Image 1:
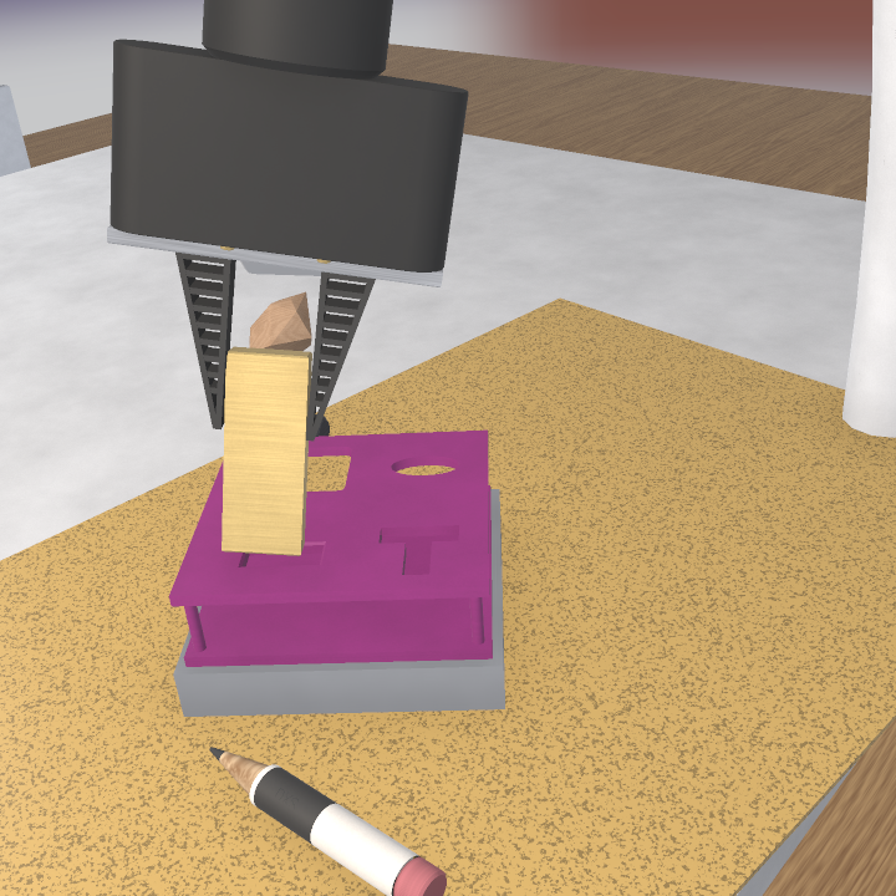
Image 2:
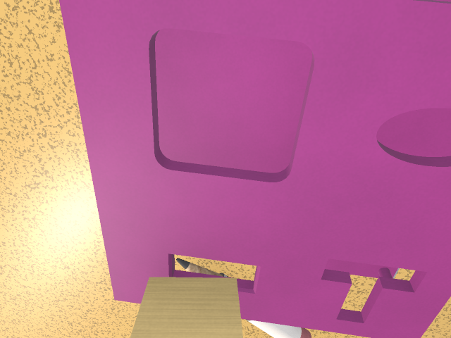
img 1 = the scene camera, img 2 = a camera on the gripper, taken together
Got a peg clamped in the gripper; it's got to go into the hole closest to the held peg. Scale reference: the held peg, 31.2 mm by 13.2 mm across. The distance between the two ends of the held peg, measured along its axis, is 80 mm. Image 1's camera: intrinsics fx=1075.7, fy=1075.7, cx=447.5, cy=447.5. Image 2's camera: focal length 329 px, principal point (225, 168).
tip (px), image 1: (263, 548)
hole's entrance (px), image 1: (282, 554)
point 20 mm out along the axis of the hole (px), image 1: (275, 513)
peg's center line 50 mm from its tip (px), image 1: (267, 427)
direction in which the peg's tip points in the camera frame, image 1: [-0.07, 0.97, 0.24]
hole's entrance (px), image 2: (213, 274)
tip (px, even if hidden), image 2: (193, 291)
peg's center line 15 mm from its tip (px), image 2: (190, 321)
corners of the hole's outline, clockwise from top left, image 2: (170, 255), (257, 267), (253, 291), (171, 280)
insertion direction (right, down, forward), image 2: [0.11, -0.54, 0.83]
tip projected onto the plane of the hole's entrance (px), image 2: (196, 278)
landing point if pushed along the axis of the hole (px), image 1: (265, 560)

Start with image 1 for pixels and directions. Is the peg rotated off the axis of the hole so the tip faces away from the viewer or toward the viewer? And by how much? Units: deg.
toward, 15°

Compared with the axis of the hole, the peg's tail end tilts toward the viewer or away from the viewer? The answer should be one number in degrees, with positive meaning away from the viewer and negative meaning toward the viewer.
15

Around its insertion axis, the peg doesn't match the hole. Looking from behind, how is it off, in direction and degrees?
Counter-clockwise by 3°

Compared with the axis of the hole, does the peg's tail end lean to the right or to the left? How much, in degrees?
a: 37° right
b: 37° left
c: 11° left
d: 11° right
d

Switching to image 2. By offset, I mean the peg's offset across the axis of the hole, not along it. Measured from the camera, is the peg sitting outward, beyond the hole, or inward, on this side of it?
Outward

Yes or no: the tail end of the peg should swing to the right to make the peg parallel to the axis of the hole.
no

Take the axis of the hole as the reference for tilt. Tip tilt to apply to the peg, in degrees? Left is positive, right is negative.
-5°
